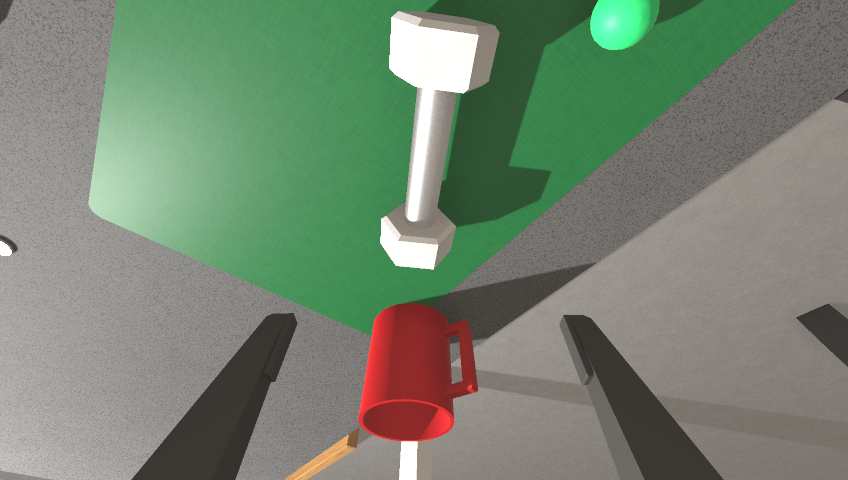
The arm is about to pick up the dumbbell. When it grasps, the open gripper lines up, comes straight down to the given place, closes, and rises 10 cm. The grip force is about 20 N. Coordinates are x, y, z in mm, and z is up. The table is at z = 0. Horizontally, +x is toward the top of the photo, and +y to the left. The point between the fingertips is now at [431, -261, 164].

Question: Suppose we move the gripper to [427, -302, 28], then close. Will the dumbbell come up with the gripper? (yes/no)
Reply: no

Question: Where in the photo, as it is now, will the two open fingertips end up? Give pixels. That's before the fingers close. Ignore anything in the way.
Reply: [423, 159] and [556, 159]

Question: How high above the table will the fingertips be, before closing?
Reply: 28 mm

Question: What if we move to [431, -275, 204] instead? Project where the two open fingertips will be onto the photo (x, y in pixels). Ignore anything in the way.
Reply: [302, 448] and [671, 452]

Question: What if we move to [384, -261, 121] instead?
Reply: [343, 307] and [510, 308]

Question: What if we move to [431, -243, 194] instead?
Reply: [196, 405] and [528, 408]

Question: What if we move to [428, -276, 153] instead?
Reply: [348, 298] and [588, 300]

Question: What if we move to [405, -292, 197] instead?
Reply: [384, 459] and [676, 462]

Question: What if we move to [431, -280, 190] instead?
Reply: [336, 391] and [660, 394]

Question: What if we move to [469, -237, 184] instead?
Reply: [117, 280] and [522, 282]
